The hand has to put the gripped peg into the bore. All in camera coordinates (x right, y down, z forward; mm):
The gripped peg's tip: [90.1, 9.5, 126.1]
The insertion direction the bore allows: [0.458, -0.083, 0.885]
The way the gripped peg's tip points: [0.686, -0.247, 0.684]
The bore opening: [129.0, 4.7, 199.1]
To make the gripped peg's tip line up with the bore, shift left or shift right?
Right
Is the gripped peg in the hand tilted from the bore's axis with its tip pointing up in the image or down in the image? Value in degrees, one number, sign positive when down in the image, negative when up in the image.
-11
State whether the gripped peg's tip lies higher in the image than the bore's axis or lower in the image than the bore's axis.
Higher
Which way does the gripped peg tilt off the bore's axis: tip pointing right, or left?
Right
